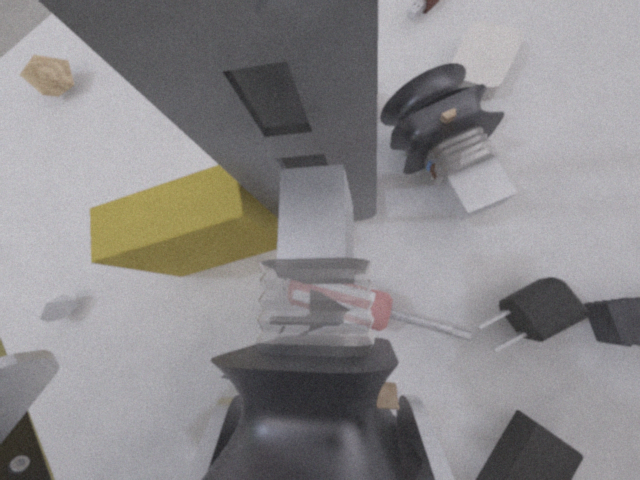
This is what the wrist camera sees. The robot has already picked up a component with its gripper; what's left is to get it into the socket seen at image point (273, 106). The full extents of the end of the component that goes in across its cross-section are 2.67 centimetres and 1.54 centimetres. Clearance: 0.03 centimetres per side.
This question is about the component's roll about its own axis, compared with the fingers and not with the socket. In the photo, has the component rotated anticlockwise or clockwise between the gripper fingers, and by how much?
It has rotated 11° anticlockwise between the fingers.
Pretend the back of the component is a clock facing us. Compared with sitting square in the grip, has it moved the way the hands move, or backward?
It has moved backward, 11°.
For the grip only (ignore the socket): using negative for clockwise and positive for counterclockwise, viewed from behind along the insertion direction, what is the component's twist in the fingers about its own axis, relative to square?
11°
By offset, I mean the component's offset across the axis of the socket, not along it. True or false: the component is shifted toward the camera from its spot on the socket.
False
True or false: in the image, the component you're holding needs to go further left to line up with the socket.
True
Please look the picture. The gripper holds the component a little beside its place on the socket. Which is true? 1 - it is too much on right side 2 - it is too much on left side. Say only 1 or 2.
1
